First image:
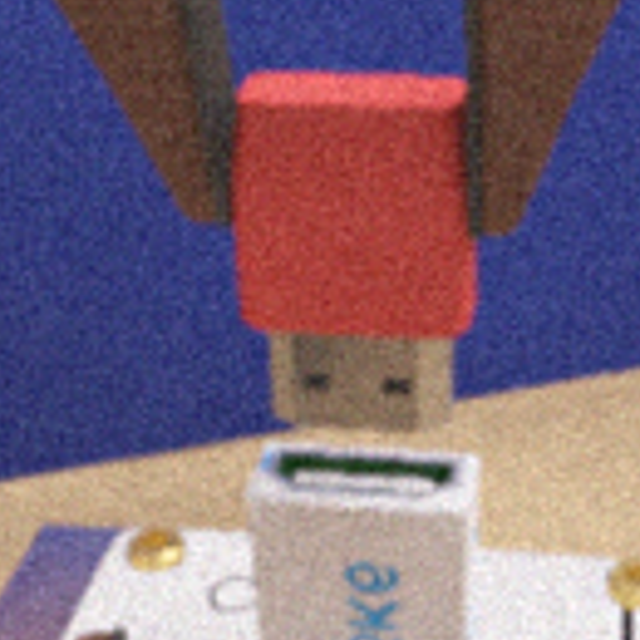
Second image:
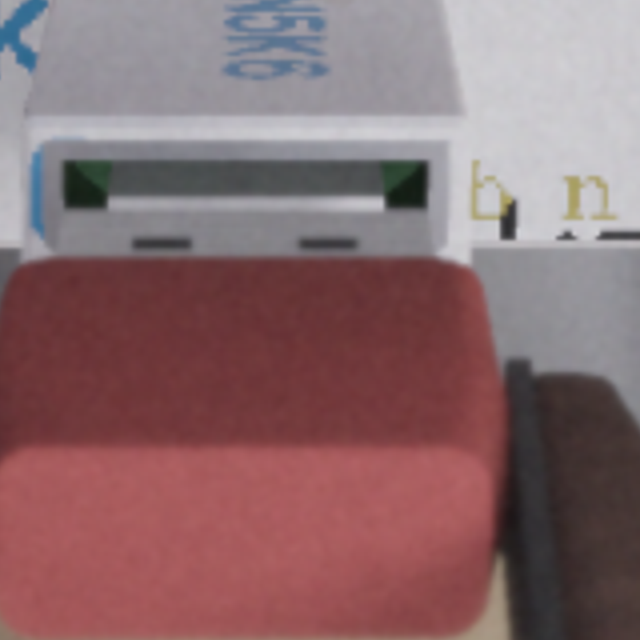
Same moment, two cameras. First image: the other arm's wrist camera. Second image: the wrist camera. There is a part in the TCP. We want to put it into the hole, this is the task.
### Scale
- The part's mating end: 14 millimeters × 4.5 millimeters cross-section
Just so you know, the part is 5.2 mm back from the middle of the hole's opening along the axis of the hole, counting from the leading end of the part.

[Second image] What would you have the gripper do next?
It's lined up and straight, so guide it straight in.

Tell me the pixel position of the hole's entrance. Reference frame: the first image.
[363, 473]

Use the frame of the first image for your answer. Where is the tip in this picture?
[362, 418]

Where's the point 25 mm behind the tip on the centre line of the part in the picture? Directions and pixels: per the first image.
[352, 109]

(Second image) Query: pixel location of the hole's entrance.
[245, 221]

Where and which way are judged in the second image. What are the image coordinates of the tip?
[245, 263]

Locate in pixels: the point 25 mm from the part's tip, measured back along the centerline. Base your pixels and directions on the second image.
[241, 525]

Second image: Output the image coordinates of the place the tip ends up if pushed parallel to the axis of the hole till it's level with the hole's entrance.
[245, 221]

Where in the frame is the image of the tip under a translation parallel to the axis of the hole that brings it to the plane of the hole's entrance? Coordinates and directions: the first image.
[363, 473]
